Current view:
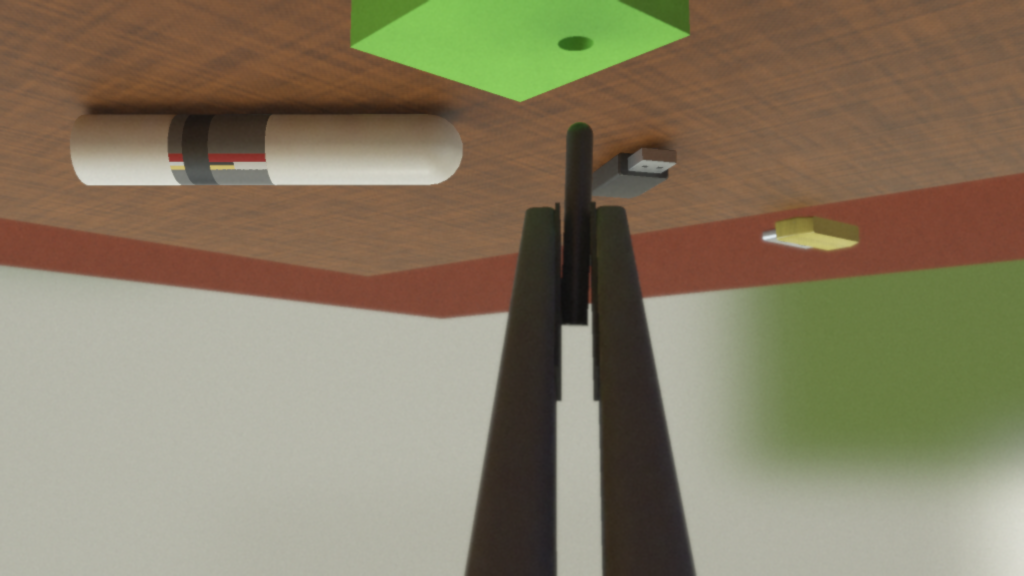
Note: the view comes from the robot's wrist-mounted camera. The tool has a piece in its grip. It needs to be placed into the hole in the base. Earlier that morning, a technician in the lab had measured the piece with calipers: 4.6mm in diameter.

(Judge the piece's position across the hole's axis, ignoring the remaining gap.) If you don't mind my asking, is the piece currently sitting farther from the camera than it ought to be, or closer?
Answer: farther
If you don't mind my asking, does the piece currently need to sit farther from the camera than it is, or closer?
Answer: closer
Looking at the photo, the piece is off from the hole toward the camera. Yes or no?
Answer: No
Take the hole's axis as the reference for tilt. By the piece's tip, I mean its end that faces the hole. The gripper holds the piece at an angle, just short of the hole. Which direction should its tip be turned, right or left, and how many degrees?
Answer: Left, 2.3 degrees
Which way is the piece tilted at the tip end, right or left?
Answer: Right
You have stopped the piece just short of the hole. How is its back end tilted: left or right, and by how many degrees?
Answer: Left, 2.3°
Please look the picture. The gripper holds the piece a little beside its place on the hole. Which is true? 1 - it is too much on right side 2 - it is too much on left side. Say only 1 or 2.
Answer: 1
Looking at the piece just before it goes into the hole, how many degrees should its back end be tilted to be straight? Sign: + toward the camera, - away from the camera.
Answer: +2.6°
